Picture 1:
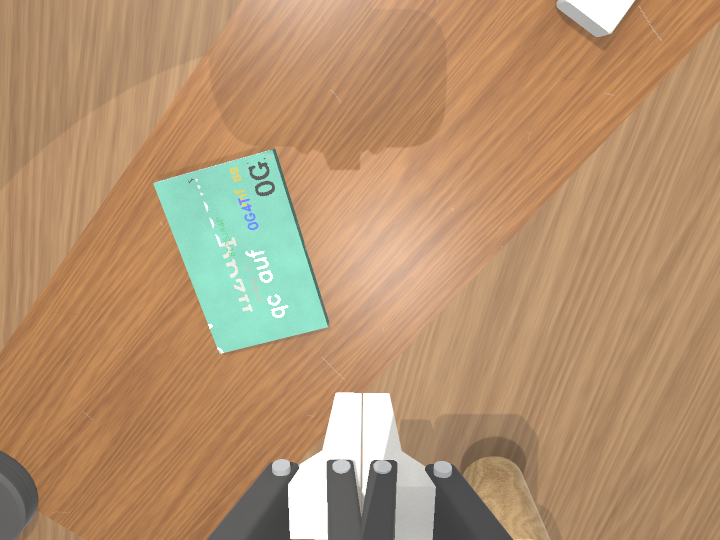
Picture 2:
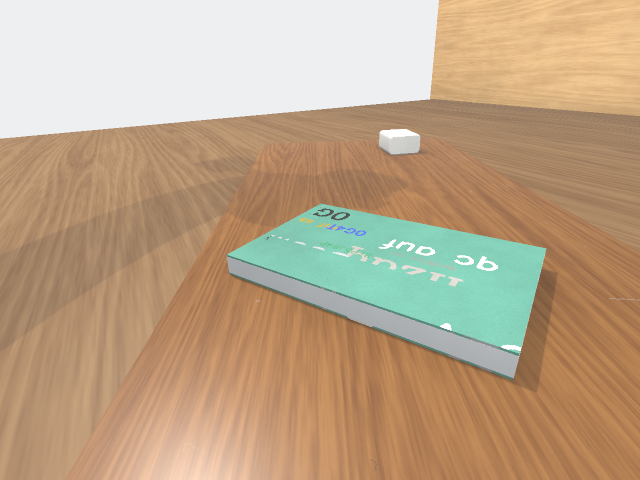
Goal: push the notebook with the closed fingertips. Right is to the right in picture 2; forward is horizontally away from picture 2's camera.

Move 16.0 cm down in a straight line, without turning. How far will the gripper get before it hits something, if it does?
All the way
